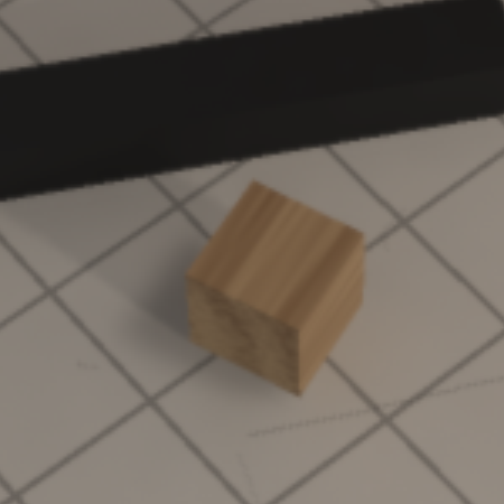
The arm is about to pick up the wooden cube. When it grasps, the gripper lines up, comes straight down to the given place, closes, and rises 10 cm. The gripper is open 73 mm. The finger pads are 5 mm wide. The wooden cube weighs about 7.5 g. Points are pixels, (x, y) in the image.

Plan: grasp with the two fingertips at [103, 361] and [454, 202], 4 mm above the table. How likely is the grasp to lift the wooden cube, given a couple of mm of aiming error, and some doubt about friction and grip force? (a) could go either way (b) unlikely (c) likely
a
